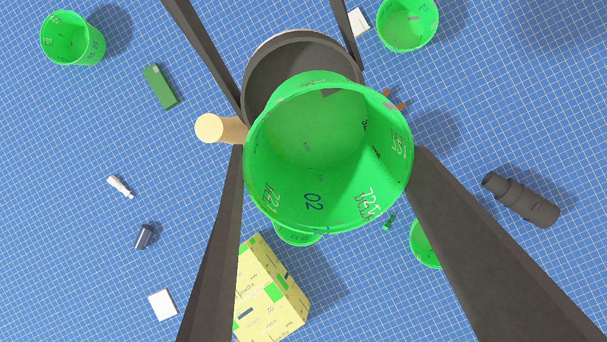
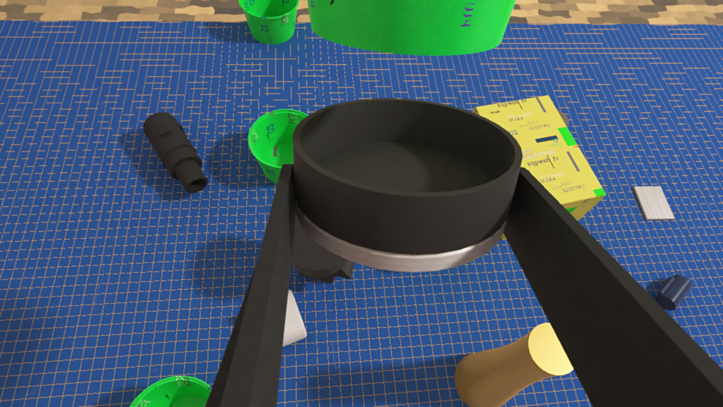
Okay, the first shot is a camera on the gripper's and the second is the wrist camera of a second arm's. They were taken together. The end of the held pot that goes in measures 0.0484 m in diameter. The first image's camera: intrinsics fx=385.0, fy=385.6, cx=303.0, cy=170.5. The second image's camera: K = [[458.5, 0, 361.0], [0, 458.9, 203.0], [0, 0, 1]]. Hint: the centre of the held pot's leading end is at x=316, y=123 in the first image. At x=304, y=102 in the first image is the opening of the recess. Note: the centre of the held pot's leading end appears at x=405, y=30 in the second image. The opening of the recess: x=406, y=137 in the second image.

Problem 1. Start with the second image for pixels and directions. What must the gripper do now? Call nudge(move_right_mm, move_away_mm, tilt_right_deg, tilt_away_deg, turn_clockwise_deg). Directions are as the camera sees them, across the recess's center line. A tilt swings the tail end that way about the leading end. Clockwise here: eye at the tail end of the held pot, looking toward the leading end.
nudge(3.1, 0.2, 0, 0, 0)
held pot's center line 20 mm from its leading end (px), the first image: x=322, y=142
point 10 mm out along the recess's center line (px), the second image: x=409, y=104
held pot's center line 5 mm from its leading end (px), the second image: x=407, y=9
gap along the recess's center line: 29.9 mm
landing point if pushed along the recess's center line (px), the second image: x=395, y=136
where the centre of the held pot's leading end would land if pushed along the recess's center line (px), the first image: x=309, y=100
